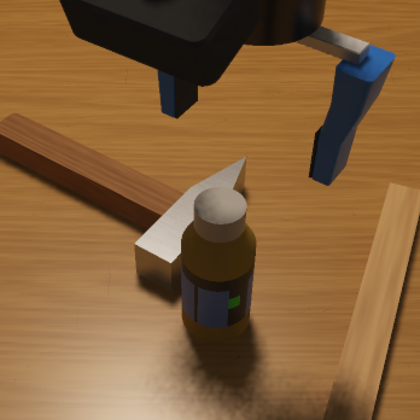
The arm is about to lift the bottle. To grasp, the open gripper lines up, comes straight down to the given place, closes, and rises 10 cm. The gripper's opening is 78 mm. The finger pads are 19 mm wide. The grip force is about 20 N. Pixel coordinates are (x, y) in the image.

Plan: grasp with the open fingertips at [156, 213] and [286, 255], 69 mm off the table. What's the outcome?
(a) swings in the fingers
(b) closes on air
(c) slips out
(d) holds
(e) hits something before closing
d
